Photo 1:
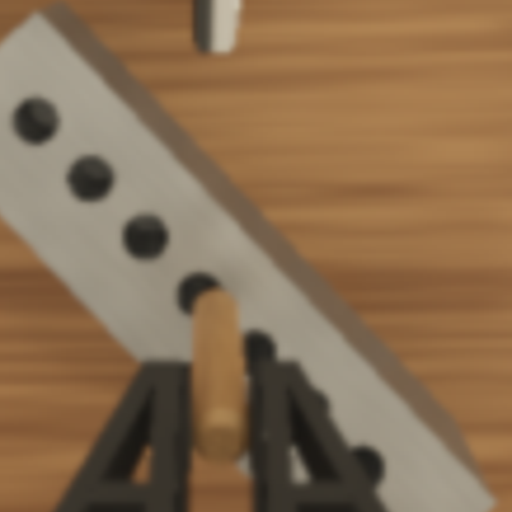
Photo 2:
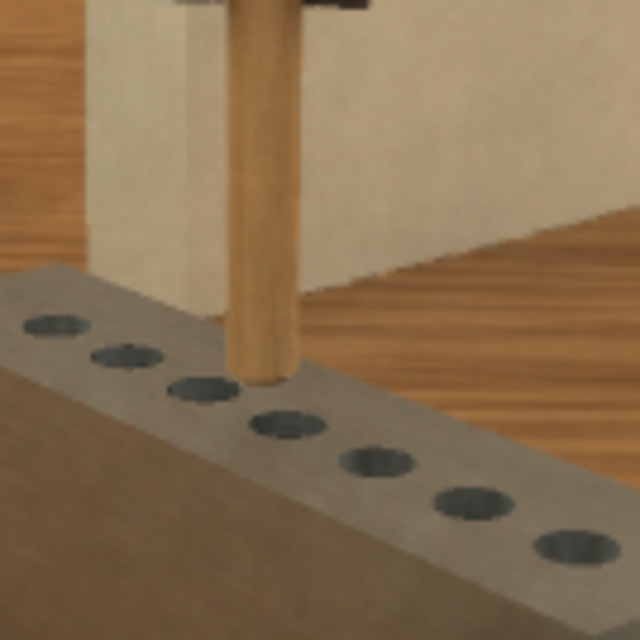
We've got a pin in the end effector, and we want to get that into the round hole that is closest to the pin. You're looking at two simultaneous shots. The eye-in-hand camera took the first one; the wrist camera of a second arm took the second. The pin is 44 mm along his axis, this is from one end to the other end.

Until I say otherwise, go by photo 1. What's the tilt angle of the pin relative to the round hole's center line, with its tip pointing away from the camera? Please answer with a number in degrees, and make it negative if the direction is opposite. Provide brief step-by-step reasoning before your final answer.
If it were straight, the pin would be seen about 17° from end-on
It's seen about 19° from end-on
Its back end leans 19 - 17 = 2° away from the camera, so its tip points toward the camera
=> -2
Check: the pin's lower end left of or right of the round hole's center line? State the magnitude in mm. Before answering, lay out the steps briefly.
Tip at [216, 309], round hole at [199, 295]
Gap along the axis ≈ 3.8 mm
Pushed straight in, it lands at [216, 301]
Its miss has a component of 16.5 px right
Scale that way ≈ 6.75 px/mm
Offset = 16.5 / 6.75 = 2.4 mm
=> 2.4 mm right
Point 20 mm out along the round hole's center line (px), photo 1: [198, 339]
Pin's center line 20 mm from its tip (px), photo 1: [218, 360]
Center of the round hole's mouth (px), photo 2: [287, 424]
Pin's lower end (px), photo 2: [261, 380]
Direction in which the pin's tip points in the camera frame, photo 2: [-0.03, 0.96, 0.28]
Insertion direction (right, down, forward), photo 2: [-0.04, 0.95, 0.31]
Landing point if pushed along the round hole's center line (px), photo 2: [261, 420]
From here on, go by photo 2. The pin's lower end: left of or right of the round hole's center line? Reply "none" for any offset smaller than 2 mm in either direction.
Left
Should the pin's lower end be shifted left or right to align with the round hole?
Right
